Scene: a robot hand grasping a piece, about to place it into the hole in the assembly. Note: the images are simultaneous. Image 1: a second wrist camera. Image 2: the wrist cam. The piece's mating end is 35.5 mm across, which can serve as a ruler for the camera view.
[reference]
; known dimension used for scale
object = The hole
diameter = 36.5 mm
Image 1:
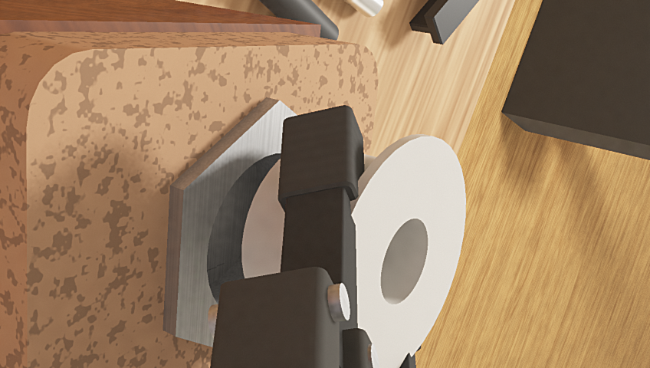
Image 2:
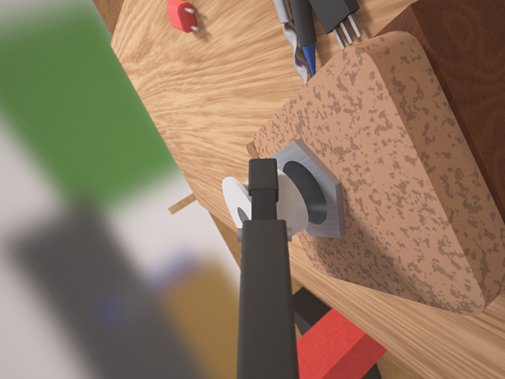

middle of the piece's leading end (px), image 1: (300, 226)
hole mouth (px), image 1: (267, 236)
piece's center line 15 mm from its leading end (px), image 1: (360, 246)
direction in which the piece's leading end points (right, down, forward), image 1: [-0.80, -0.23, 0.56]
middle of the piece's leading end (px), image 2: (286, 199)
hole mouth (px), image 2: (302, 193)
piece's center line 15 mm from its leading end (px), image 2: (262, 212)
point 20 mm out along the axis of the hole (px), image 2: (271, 210)
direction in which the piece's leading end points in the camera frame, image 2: [0.85, -0.43, 0.31]
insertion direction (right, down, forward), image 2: [0.85, -0.42, 0.33]
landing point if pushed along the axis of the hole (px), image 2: (298, 193)
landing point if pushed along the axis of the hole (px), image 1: (271, 216)
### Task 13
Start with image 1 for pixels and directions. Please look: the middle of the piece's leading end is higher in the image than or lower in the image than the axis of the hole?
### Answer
higher
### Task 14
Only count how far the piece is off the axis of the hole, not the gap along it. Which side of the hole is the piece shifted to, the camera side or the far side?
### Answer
The camera side, 1.2 mm.
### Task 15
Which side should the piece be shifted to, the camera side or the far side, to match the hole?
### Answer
The far side, 1.2 mm.
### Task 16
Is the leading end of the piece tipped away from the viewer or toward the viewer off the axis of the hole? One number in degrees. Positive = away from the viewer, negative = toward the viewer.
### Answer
1.1
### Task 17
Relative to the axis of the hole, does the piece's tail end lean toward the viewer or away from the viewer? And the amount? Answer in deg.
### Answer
1.1 degrees toward
